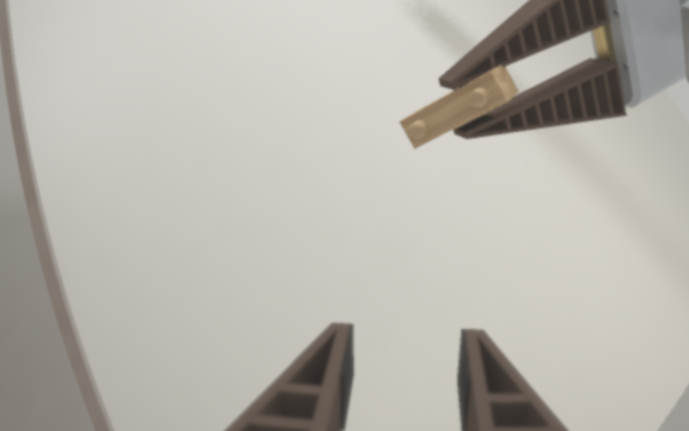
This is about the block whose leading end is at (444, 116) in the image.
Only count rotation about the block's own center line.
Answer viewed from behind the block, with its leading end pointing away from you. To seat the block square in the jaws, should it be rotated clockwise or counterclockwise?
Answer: Counterclockwise
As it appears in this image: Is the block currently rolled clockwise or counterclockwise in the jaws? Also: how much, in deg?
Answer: Counterclockwise, 19°
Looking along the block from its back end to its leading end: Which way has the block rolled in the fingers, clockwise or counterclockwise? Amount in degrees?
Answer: Clockwise, 19°
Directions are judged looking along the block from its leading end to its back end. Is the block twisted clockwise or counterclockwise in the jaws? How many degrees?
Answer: Counterclockwise, 19°
